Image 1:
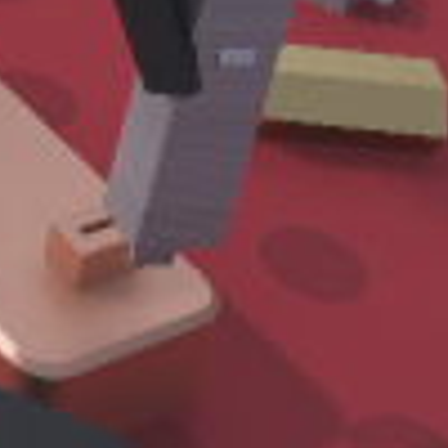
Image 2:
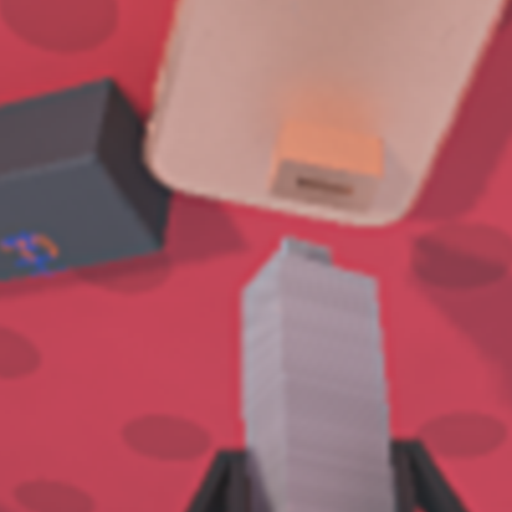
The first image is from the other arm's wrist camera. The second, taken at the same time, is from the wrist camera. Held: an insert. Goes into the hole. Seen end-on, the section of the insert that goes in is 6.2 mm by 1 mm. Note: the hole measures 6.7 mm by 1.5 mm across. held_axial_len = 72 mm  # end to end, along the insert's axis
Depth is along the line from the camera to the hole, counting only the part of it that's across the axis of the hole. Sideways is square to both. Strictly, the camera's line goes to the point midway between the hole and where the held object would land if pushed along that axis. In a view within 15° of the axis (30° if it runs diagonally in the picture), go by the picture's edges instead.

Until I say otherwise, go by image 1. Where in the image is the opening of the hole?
(100, 225)

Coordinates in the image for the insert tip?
(149, 264)

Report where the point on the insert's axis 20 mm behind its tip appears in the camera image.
(185, 139)

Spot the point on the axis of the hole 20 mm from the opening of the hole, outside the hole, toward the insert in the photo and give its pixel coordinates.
(122, 106)

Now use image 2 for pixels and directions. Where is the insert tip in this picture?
(306, 244)

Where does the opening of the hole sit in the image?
(325, 186)

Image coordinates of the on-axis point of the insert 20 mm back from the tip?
(314, 379)

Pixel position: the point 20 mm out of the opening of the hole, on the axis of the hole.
(319, 320)

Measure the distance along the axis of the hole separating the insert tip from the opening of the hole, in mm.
1.3

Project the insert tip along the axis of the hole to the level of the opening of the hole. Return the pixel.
(306, 236)

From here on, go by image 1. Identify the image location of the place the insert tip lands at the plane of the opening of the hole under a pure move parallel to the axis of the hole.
(148, 271)

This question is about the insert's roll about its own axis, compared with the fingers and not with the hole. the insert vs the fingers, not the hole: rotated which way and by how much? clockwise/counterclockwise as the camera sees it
clockwise, 31°

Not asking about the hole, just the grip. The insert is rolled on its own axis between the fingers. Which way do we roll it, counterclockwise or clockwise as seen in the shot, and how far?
Counterclockwise, 31°

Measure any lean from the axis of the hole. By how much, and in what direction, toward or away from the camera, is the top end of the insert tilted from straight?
4° away from the camera

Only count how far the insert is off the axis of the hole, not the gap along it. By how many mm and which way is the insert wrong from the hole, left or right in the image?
7.2 mm right

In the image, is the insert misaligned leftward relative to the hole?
No

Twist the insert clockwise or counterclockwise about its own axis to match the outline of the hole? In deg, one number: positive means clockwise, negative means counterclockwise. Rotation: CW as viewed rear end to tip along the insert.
-14

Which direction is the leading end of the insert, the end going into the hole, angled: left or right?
left

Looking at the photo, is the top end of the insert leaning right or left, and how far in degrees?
Right, 4°

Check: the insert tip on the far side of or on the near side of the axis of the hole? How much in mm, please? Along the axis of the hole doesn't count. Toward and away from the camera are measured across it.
6.2 mm to the near side

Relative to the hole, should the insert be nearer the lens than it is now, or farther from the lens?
Farther

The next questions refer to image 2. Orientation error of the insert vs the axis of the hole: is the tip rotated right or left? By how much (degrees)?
5° left

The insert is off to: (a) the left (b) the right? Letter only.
a

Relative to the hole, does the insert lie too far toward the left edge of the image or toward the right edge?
It lies too far toward the left edge.
